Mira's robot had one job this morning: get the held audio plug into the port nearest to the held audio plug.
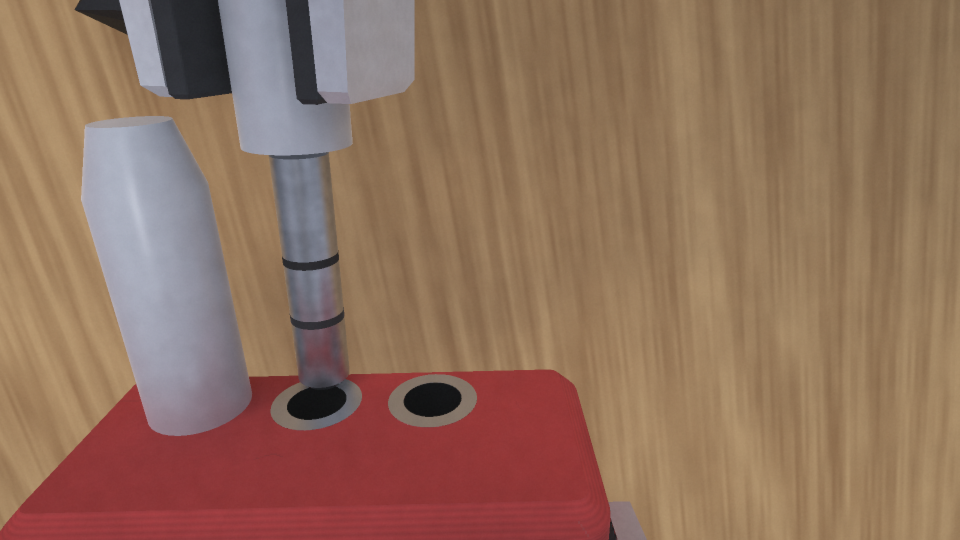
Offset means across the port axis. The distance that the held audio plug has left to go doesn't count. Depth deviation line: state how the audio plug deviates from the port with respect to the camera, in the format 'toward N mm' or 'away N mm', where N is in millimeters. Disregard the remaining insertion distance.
away 4.2 mm
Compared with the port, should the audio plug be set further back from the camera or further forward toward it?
Further forward
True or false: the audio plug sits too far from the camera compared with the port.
True
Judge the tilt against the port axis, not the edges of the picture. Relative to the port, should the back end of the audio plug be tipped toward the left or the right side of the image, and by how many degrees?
Toward the left side, 2 degrees
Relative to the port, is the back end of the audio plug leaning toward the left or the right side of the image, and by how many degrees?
Toward the right side, 2 degrees
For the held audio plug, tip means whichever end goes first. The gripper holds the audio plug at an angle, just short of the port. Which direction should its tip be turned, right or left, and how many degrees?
Right, 2 degrees
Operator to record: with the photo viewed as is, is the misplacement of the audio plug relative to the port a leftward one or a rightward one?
Rightward
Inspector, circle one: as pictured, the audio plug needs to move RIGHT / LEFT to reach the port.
Left
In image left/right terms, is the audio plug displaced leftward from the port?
No
